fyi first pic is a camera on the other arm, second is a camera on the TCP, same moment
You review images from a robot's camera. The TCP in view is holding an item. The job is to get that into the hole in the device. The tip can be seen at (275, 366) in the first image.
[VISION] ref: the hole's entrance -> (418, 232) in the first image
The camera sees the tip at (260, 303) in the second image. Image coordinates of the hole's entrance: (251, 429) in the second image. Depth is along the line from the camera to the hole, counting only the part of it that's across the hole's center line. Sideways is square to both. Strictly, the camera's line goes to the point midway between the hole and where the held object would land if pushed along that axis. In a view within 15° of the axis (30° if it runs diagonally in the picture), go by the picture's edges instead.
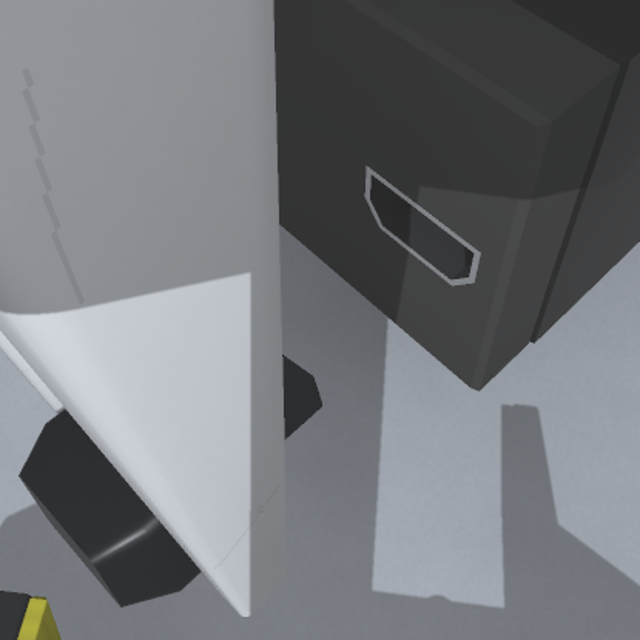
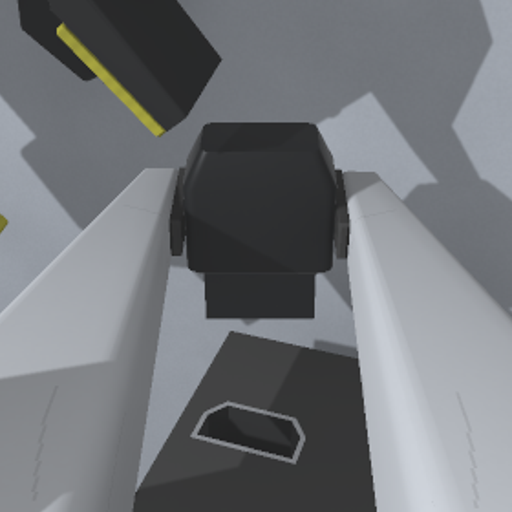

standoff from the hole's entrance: 27 mm
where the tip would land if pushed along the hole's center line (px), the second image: (258, 415)
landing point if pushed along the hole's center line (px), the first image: (415, 248)
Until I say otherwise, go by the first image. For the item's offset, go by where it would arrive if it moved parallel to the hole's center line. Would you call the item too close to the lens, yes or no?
No
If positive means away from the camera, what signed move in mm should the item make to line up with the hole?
-4 mm
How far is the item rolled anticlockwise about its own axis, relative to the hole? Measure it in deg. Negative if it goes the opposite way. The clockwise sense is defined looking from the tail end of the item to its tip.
18
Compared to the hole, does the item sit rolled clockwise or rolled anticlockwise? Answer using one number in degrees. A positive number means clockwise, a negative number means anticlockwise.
-18
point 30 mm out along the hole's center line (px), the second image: (252, 304)
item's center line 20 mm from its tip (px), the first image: (154, 466)
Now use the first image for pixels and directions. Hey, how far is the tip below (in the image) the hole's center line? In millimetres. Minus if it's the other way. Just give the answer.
2
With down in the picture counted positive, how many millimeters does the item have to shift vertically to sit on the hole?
-2 mm
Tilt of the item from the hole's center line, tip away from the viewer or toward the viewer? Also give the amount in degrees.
1 degree away
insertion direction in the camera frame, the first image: [0.73, -0.54, 0.42]
